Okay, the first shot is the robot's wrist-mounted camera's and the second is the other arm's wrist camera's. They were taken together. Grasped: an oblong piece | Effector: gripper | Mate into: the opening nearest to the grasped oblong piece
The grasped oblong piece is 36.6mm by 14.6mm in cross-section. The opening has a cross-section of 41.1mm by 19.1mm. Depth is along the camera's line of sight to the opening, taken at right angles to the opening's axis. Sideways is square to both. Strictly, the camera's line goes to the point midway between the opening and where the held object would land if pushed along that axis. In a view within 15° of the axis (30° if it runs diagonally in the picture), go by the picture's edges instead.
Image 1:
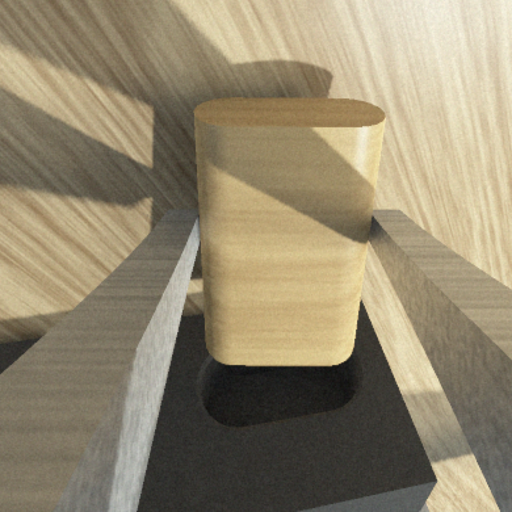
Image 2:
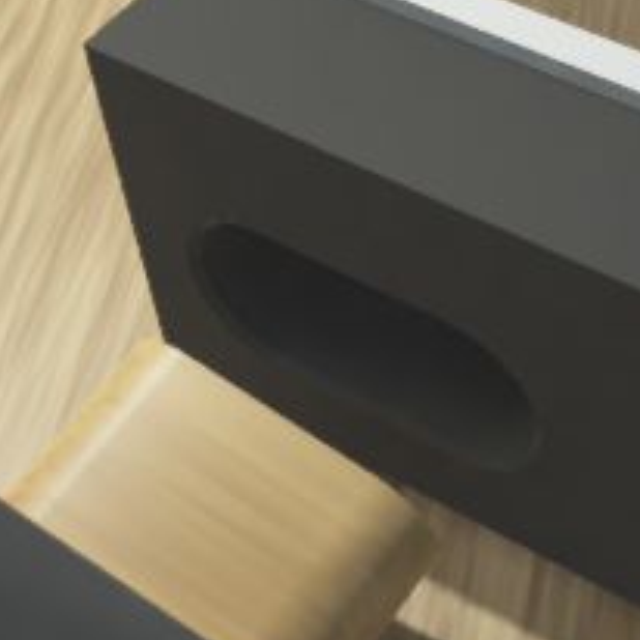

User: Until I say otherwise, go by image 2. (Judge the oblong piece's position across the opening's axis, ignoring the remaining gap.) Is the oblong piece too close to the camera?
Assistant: No.
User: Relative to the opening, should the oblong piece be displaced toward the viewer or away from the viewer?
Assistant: Toward the viewer
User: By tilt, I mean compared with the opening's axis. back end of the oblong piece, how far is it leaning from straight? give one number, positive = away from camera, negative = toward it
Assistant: +9°
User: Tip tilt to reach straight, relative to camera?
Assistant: 9° away from the camera.
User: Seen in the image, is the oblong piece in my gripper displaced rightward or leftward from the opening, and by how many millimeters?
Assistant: Rightward, 1 mm
